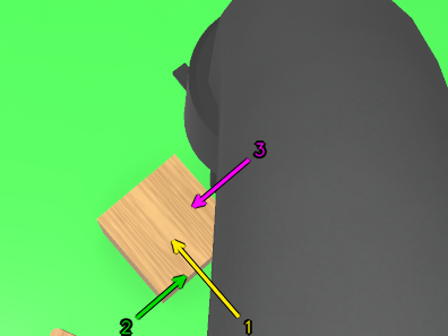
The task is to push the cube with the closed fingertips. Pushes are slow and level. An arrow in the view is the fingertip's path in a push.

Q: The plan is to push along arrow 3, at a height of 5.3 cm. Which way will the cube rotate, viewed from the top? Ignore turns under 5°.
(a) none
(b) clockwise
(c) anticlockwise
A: a
